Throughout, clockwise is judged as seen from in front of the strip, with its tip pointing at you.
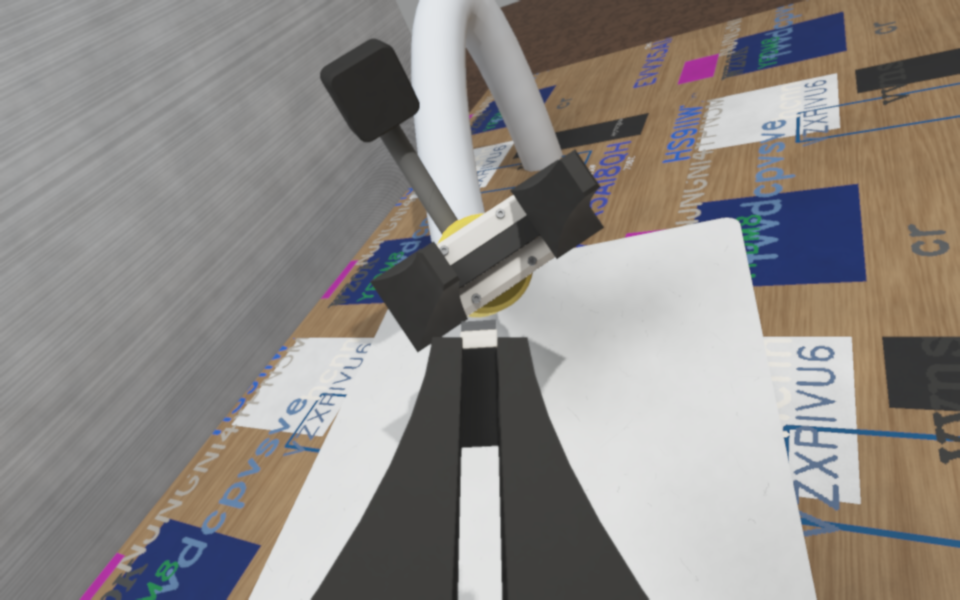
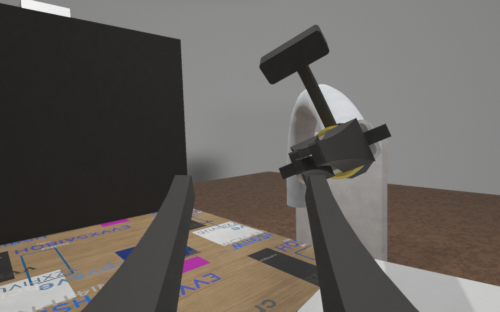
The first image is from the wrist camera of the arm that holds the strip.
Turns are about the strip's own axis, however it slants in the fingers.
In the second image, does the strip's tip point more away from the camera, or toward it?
toward
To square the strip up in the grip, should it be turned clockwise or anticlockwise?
anticlockwise
